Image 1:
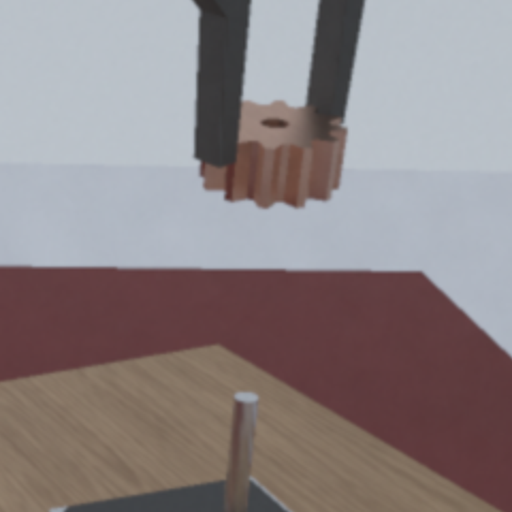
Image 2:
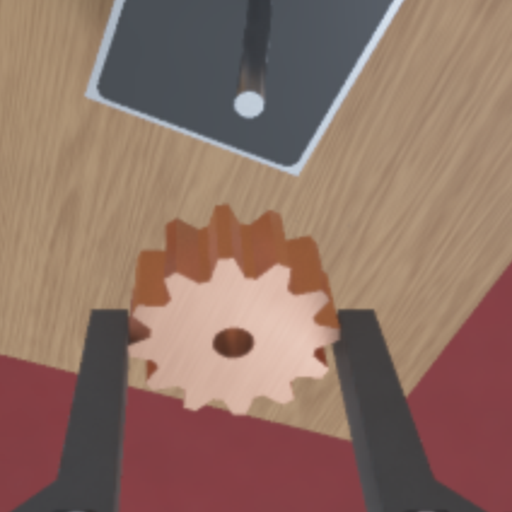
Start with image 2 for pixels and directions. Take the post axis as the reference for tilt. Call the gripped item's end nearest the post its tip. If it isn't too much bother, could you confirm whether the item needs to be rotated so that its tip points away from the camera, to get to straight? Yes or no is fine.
No
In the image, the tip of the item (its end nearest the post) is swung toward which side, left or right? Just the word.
left
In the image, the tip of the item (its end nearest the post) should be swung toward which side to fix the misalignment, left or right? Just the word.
right
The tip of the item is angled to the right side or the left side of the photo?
It is angled to the left side.
